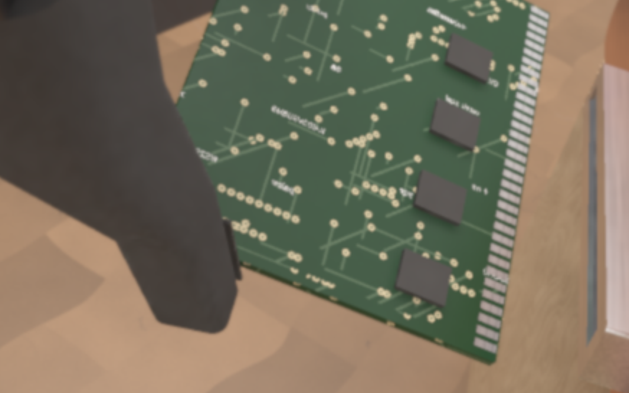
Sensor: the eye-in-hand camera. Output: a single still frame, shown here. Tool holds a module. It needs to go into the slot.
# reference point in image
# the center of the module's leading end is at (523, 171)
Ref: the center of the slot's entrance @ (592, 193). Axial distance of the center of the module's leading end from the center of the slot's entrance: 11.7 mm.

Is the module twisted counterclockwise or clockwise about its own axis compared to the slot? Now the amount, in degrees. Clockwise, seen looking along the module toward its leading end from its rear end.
clockwise, 21.7°
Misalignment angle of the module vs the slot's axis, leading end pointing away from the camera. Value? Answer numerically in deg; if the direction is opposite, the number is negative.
14.5
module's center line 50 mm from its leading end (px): (237, 36)
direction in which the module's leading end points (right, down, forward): [0.89, 0.37, 0.27]
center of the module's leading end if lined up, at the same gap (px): (524, 170)
